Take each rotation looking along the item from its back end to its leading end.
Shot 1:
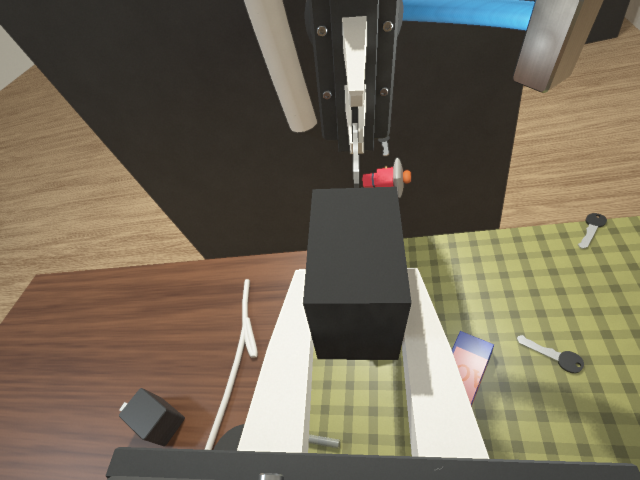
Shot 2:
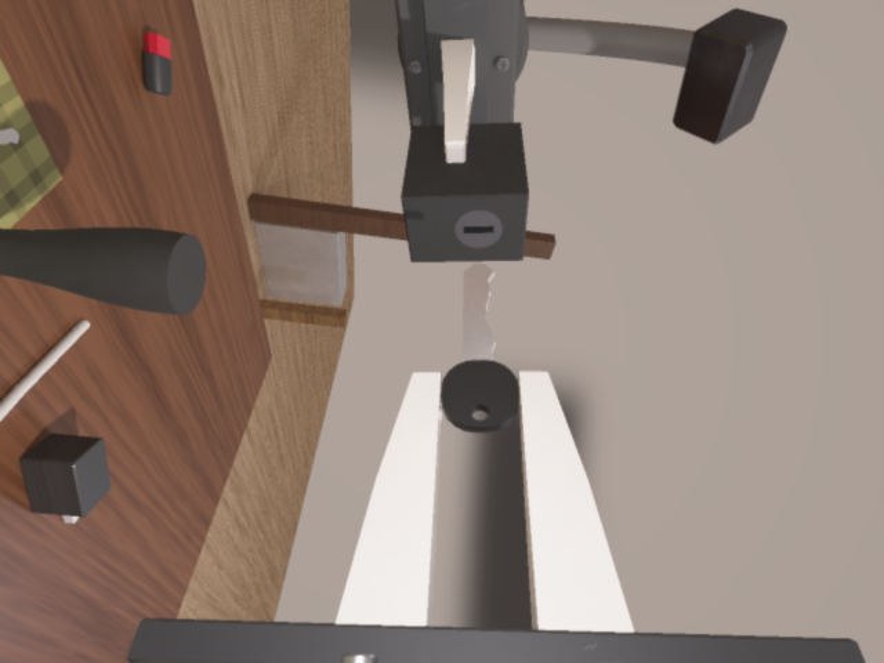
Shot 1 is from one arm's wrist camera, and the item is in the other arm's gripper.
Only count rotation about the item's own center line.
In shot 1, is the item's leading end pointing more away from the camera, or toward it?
Toward
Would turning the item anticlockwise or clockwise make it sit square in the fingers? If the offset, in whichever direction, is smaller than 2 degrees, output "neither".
neither
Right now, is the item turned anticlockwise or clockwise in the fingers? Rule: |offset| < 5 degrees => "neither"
neither
